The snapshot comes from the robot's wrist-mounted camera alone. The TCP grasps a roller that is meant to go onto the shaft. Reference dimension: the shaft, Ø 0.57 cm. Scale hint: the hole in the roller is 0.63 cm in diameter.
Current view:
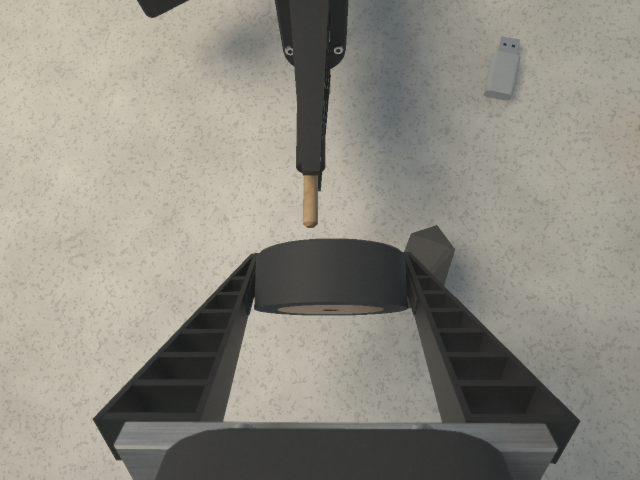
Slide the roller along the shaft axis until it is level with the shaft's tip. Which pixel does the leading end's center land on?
[329, 225]
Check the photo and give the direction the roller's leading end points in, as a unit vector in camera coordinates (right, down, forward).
[0.00, -0.97, 0.25]
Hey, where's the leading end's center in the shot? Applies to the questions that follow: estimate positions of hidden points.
[330, 257]
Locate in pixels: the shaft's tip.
[310, 226]
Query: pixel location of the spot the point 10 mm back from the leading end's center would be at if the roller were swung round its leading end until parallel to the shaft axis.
[330, 284]
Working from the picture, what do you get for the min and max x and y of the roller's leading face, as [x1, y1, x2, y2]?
[256, 237, 404, 271]
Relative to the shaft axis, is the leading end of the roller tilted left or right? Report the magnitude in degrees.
0.1° right
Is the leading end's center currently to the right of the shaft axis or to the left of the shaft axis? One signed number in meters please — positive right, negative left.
0.007
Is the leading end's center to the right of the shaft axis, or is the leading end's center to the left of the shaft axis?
Right
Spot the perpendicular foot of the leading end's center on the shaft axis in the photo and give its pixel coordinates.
[310, 258]
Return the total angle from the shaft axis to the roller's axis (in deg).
0.1
